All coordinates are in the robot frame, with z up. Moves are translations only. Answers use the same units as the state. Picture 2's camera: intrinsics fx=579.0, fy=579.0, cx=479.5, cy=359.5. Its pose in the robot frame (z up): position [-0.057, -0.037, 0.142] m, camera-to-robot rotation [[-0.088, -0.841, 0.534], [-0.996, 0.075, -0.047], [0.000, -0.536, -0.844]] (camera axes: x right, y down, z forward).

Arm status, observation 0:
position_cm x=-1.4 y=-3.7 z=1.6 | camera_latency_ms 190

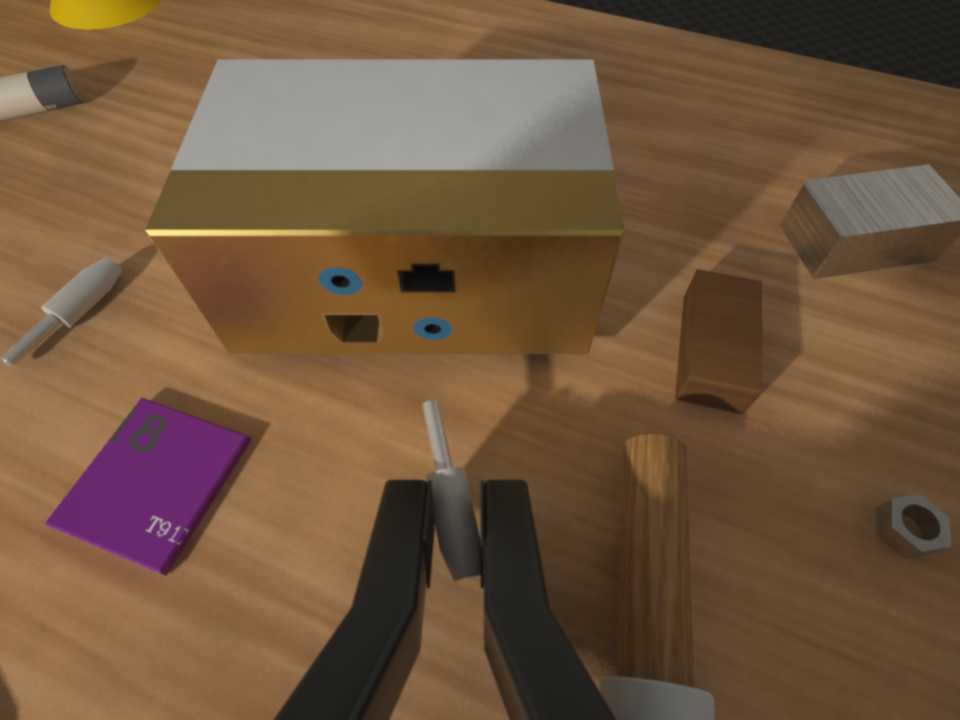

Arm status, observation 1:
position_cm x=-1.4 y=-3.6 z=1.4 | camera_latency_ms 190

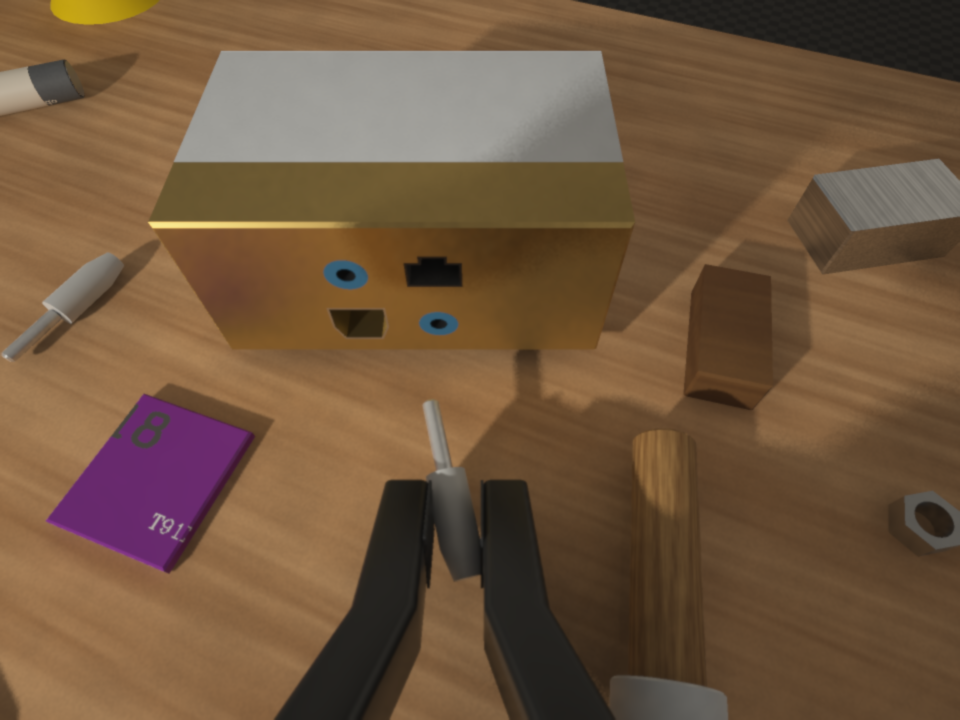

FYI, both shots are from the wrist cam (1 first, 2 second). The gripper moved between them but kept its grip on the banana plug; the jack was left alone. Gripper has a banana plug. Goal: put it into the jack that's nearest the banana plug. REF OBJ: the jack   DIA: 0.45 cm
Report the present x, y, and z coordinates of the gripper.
x=-1.4 y=-3.6 z=1.4
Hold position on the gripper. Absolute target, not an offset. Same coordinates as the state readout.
x=-1.4 y=-3.6 z=1.4
